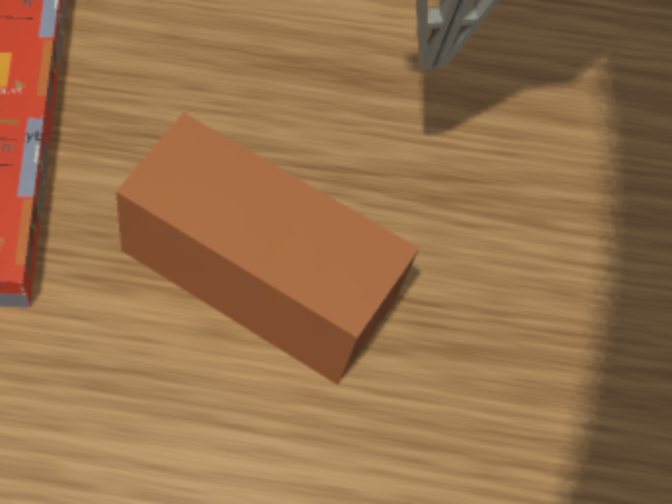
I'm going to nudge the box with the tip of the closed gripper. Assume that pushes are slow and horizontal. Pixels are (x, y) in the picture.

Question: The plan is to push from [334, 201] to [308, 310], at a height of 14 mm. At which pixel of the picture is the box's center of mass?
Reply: [261, 249]

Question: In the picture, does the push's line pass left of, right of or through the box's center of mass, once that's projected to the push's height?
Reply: Right of it

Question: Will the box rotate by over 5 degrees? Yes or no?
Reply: Yes
